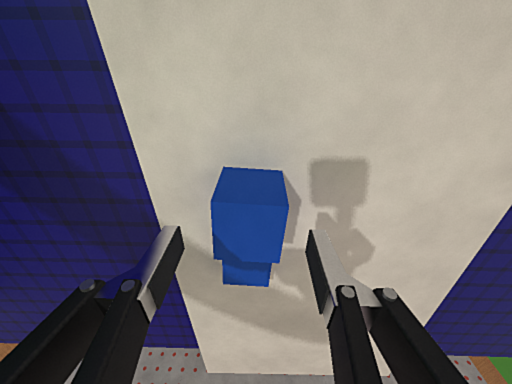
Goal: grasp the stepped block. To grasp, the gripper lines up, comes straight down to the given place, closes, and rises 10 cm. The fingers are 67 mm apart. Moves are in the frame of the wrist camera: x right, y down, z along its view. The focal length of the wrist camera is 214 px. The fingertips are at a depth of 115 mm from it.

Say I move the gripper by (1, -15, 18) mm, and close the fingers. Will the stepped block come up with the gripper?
Yes.

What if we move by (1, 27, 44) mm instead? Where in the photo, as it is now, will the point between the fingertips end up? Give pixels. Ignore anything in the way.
(248, 261)

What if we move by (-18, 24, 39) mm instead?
(223, 260)

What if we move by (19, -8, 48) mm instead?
(272, 214)

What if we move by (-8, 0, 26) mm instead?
(235, 230)

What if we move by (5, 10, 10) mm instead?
(254, 252)

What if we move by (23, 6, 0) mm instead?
(287, 251)

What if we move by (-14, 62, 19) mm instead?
(224, 330)

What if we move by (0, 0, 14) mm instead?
(245, 234)
